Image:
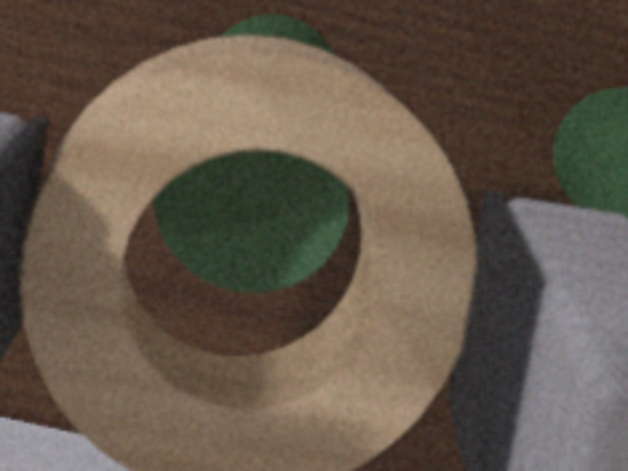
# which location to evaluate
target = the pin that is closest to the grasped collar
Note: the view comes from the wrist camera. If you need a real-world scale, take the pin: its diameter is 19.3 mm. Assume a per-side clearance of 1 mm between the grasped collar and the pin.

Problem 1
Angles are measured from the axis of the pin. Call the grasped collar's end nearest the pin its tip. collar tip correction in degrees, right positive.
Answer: 8
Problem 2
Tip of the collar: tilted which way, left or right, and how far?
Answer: 8° to the left
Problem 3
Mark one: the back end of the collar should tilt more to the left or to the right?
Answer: left
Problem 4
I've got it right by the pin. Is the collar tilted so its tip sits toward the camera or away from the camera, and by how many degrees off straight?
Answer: Tip away from the camera, 4°
